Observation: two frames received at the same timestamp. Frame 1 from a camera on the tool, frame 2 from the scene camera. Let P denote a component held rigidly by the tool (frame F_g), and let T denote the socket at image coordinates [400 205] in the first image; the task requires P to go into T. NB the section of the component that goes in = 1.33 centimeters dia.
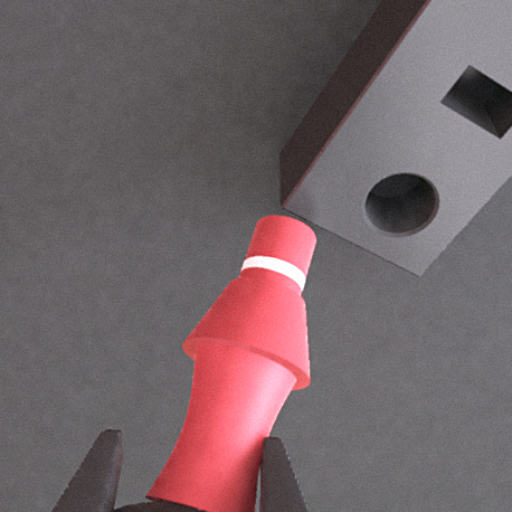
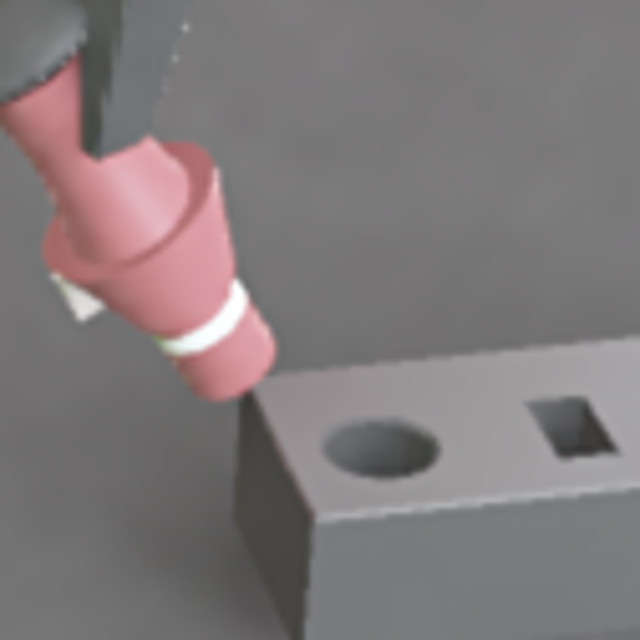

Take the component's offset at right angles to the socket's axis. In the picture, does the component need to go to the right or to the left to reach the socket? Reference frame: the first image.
It needs to go to the right.
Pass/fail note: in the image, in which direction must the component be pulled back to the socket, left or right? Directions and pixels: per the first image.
Right
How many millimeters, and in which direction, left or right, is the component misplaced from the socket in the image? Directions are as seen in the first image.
24.8 mm, left
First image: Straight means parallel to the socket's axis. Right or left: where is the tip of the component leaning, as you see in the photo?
right
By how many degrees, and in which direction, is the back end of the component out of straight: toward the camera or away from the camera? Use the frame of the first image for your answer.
25°, away from the camera
